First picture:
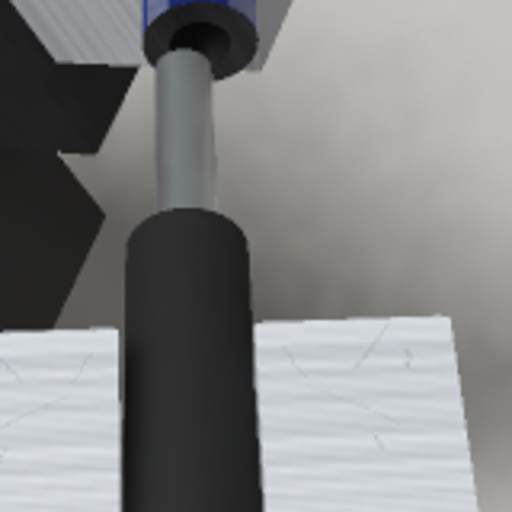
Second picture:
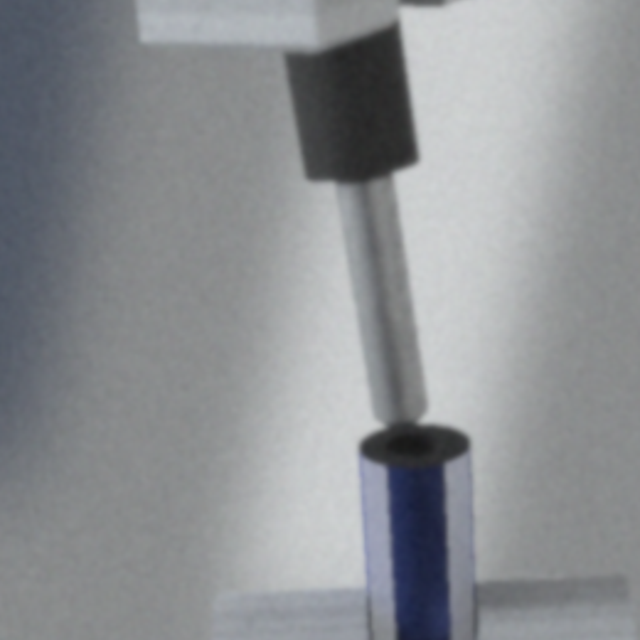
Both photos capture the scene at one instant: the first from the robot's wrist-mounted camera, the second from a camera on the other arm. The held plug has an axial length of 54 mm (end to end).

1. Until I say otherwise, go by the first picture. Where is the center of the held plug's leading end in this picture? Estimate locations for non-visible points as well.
(183, 66)
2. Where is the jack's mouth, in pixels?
(200, 43)
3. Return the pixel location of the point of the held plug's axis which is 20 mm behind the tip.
(187, 274)
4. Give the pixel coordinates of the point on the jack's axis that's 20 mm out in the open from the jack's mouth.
(211, 267)
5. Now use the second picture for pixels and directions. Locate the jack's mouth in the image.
(414, 445)
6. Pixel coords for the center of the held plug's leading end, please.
(402, 419)
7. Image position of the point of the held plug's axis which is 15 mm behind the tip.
(369, 212)
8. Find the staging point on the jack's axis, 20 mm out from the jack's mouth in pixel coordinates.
(401, 169)
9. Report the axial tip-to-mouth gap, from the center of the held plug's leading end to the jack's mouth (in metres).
0.002
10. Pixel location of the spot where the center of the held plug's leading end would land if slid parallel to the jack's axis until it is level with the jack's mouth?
(403, 451)
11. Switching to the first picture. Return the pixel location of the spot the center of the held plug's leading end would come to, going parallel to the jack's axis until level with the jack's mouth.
(182, 40)
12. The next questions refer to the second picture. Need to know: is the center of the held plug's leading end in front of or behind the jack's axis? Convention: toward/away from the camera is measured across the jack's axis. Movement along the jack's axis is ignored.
in front
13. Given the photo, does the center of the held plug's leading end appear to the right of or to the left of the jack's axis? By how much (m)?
0.001 m left
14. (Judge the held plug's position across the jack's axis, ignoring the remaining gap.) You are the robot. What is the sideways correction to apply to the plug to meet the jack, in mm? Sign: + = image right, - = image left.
+1 mm
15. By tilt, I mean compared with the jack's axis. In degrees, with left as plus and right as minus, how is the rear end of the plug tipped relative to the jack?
+6°
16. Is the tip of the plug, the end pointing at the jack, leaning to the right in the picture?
Yes
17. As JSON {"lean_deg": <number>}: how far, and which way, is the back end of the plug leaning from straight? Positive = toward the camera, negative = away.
{"lean_deg": -2}
